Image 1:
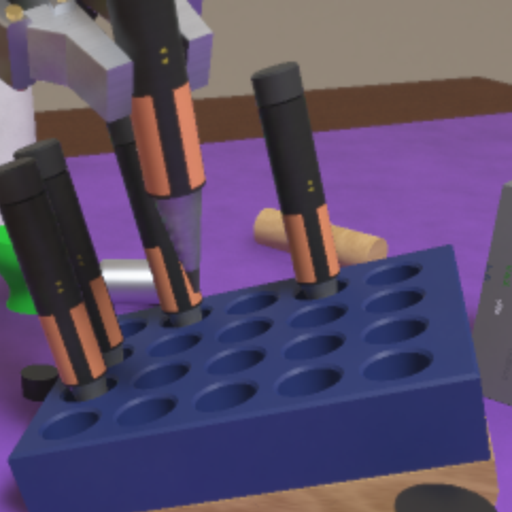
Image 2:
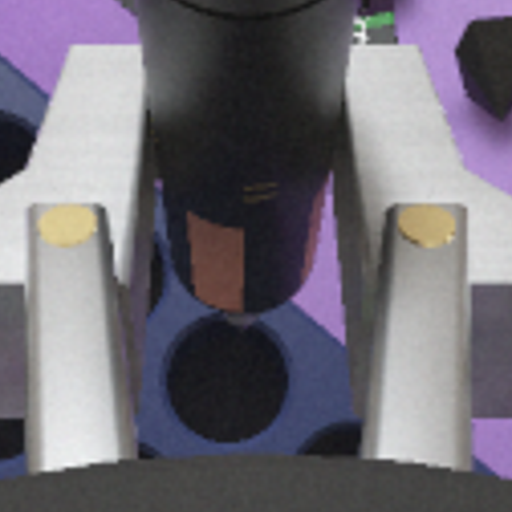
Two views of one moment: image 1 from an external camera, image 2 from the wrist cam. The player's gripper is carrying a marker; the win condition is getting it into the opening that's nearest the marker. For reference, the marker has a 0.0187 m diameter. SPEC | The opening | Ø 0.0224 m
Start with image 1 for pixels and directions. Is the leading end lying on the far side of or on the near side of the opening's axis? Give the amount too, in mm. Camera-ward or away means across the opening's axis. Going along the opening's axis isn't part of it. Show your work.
Leading end at (196, 291), opening at (224, 394)
Gap along the axis ≈ 40.5 mm
Pushed straight in, it lands at (226, 400)
Its miss has a component of 6.1 px to the near side
Scale that way ≈ 1.14 px/mm
Offset = 6.1 / 1.14 = 5.4 mm
So: 5.4 mm to the near side
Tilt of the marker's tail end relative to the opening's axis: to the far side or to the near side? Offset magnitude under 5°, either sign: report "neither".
Near side
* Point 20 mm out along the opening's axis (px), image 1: (210, 343)
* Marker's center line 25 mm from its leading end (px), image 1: (182, 219)
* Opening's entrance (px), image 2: (227, 380)
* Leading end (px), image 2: (241, 324)
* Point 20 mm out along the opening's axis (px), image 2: (227, 369)
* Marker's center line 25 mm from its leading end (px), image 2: (242, 271)
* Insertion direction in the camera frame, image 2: [-0.01, 0.27, 0.96]
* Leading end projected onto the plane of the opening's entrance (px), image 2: (239, 353)
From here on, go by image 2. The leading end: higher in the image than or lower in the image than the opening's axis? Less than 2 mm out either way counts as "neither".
Higher
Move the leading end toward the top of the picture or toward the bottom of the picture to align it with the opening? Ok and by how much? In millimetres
4.9 mm down
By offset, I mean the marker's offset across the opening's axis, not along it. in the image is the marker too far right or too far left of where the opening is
too far right
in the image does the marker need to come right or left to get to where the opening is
left
